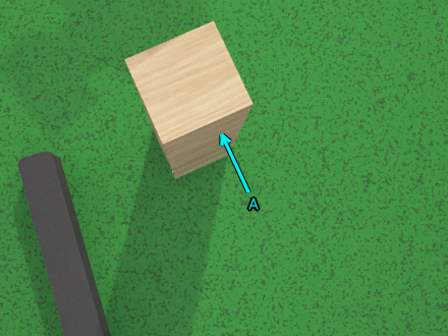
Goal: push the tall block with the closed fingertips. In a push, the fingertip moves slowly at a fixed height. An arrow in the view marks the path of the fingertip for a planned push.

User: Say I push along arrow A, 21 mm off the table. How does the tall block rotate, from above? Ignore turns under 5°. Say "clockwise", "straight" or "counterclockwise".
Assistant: counterclockwise

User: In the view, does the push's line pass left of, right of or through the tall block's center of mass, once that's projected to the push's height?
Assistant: Right of it

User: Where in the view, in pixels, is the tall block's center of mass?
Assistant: [189, 120]

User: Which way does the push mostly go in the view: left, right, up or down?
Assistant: up

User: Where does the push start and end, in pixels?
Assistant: From [248, 191] to [222, 135]
